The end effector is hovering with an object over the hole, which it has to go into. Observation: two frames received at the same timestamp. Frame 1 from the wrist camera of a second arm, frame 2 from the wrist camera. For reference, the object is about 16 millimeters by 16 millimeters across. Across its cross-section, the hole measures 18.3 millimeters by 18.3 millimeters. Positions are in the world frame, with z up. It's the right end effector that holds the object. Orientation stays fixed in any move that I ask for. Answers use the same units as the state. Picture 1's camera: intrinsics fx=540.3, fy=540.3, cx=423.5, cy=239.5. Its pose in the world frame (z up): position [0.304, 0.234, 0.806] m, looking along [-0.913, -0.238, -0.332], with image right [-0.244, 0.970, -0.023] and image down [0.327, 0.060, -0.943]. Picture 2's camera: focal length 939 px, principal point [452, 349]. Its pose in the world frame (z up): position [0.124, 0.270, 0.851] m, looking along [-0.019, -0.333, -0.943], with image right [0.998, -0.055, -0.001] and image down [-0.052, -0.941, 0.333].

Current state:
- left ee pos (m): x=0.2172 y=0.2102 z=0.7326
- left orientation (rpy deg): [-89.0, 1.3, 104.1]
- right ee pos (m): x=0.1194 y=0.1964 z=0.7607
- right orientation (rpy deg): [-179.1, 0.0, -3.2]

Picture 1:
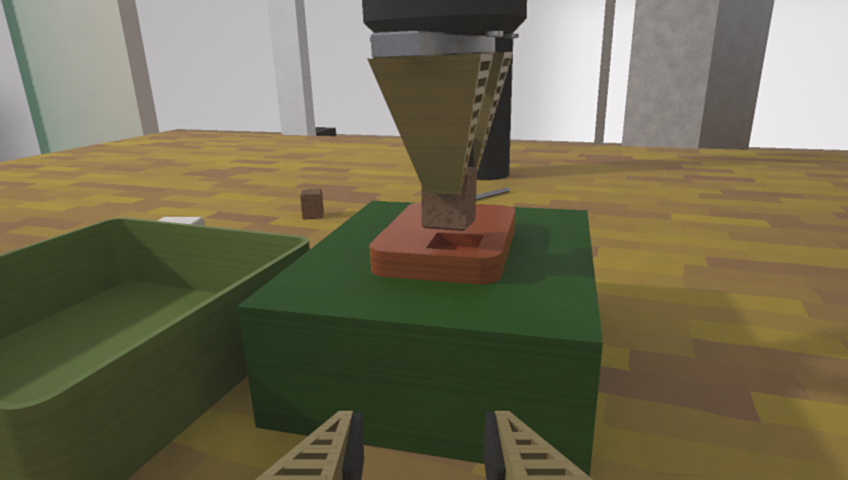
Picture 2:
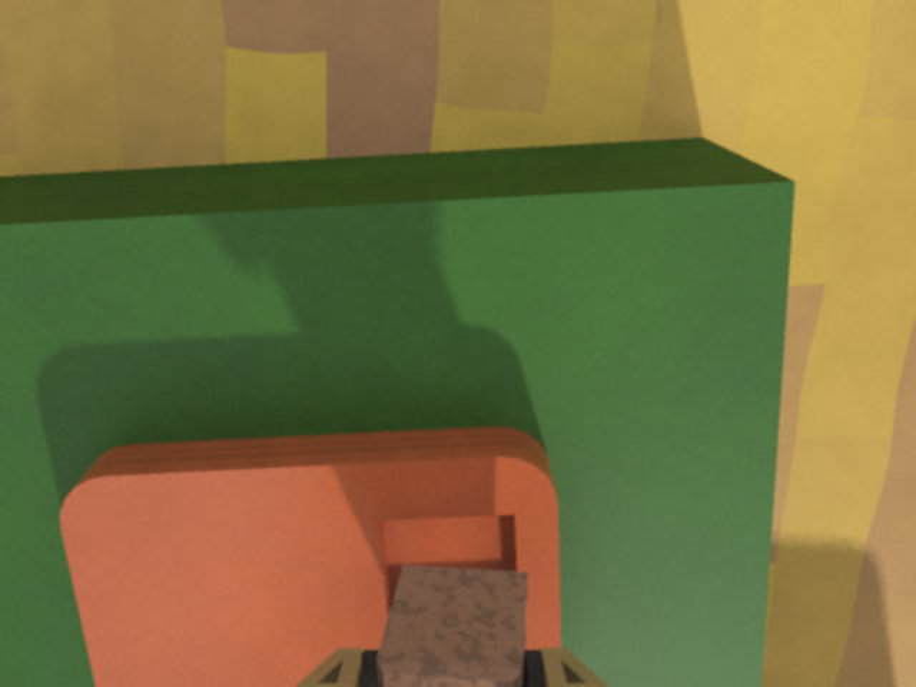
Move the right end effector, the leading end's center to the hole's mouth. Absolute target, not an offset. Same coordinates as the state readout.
x=0.1176 y=0.1984 z=0.7541
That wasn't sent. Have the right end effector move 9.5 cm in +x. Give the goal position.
x=0.2144 y=0.1964 z=0.7607
